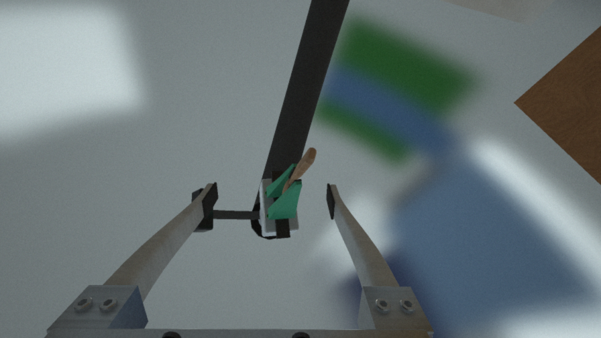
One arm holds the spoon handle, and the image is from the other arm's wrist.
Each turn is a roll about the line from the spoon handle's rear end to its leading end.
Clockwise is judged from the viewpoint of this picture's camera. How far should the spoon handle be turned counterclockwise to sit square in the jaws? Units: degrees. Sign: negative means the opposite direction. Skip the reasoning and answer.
24
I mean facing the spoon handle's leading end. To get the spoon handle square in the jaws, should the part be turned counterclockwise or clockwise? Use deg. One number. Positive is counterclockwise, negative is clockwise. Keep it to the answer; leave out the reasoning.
24
